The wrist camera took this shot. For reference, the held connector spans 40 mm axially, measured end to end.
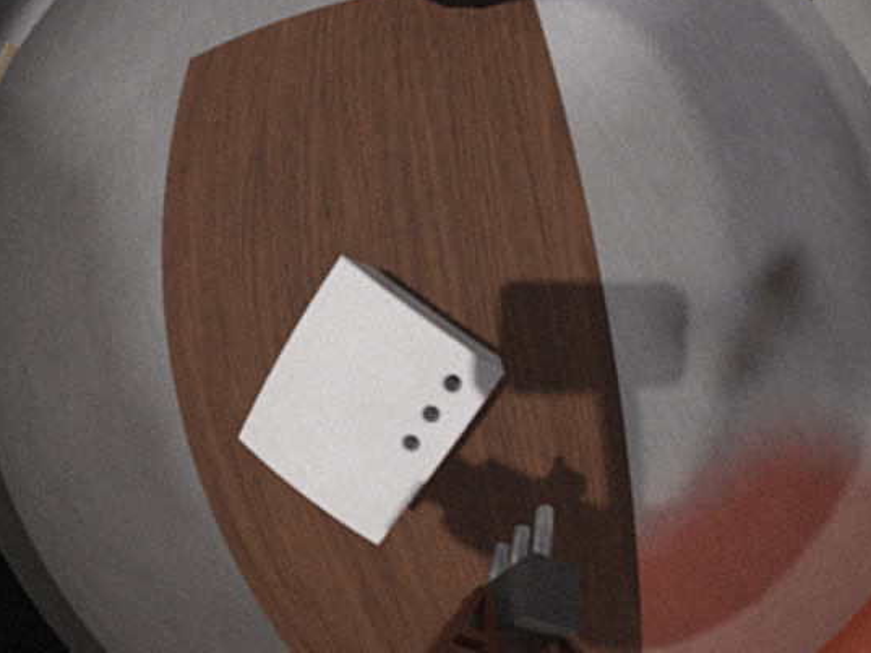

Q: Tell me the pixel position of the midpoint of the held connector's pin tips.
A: (522, 530)

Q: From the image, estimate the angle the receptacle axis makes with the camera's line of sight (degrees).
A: 19 degrees

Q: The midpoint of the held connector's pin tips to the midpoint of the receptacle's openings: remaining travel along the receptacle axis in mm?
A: 11.2 mm

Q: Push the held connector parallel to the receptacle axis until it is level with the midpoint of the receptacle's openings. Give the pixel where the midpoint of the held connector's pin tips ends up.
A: (519, 512)

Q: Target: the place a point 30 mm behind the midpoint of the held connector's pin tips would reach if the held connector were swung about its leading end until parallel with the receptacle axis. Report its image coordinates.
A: (536, 594)

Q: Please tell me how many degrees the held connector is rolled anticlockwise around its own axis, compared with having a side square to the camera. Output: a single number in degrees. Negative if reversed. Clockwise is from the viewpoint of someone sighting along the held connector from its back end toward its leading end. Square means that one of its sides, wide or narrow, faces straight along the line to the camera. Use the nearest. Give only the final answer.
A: -27

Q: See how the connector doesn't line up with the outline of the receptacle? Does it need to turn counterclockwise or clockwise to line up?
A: clockwise

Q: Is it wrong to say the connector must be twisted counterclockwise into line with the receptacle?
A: Yes

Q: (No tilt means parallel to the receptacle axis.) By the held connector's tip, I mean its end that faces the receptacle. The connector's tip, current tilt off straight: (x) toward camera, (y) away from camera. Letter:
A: x

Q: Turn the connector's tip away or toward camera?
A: away

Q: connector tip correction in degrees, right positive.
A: -10

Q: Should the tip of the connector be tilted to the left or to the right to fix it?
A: The tip should be tilted to the left.

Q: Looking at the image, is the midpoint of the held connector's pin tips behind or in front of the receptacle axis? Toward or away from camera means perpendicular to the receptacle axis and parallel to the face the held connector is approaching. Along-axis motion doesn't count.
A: behind

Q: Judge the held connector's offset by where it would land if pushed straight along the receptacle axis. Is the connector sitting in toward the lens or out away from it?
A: out
